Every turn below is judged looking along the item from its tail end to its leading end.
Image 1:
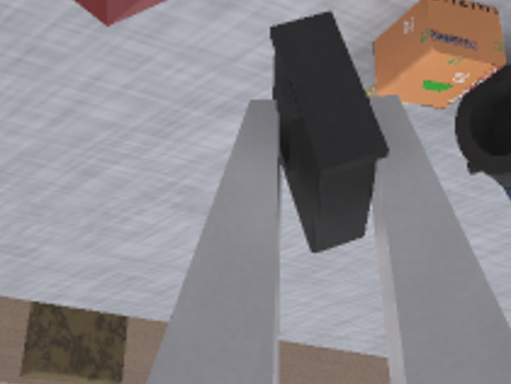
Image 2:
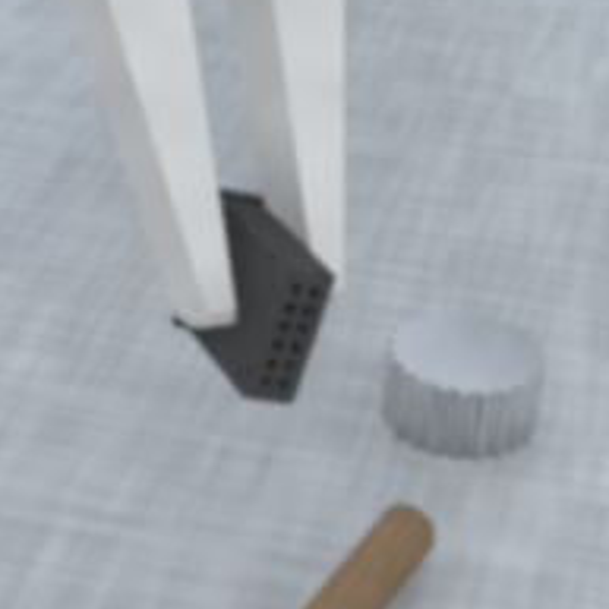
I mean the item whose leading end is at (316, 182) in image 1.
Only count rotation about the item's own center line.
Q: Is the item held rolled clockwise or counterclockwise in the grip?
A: counterclockwise
